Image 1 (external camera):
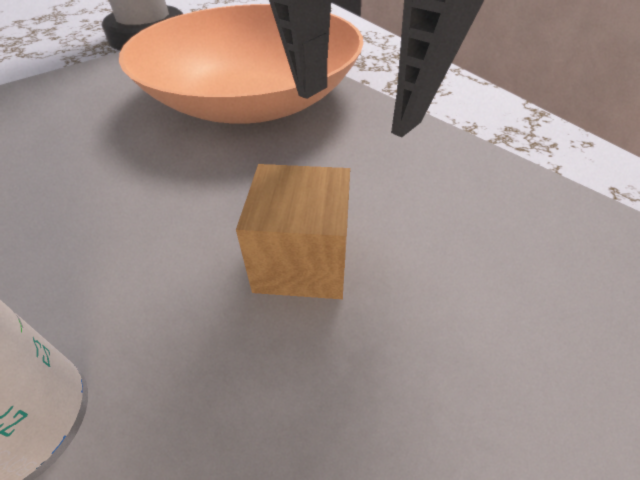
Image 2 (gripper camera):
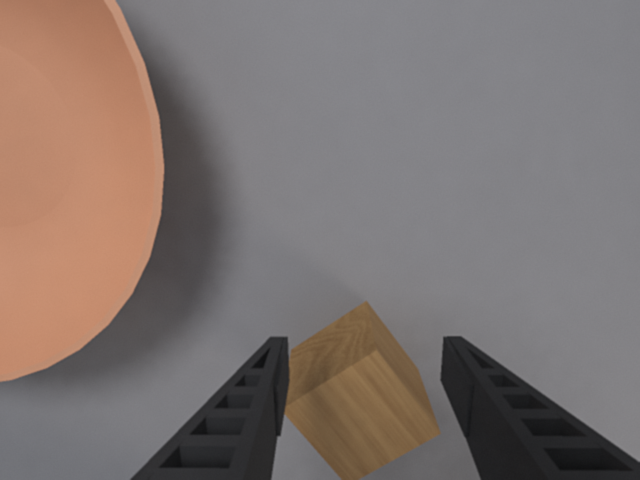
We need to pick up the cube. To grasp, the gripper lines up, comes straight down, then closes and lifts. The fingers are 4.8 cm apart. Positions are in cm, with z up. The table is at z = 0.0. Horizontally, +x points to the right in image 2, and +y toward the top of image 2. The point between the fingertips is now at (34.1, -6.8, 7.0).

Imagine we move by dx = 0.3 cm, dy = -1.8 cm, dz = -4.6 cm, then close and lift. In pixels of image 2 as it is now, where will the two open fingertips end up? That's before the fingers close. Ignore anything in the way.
(306, 337) and (417, 336)

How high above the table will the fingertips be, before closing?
2.4 cm

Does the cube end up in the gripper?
No

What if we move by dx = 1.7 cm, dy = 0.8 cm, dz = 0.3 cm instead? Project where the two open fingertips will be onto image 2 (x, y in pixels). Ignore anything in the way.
(344, 341) and (504, 341)

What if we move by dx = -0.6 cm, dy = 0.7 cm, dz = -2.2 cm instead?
(278, 308) and (411, 308)
